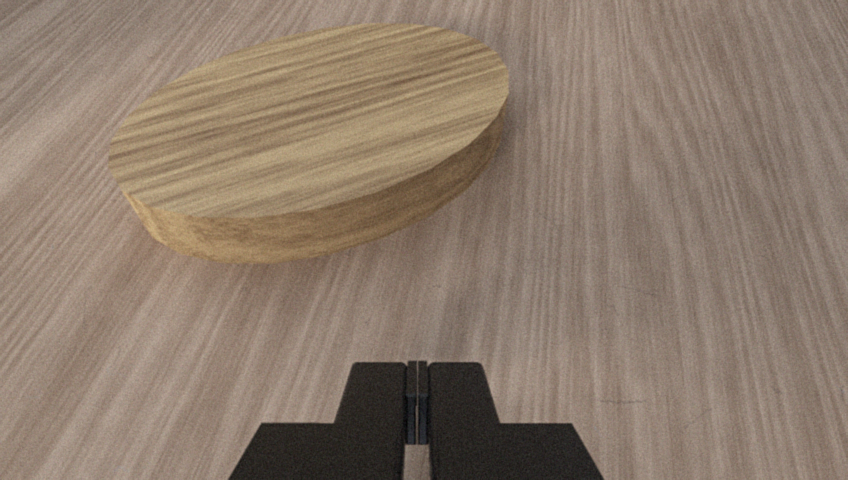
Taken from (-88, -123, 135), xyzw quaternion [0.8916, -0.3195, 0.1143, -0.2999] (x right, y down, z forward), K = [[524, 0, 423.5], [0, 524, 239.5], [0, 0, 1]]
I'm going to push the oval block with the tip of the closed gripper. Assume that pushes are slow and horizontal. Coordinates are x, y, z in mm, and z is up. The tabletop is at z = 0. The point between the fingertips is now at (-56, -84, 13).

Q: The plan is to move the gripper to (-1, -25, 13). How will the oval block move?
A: It slides, and turns counterclockwise by about 20° (seen from above).

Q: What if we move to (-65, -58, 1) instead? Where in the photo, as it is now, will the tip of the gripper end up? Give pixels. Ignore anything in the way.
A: (333, 347)

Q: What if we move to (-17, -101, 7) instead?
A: (572, 347)

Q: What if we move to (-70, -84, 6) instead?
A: (374, 426)
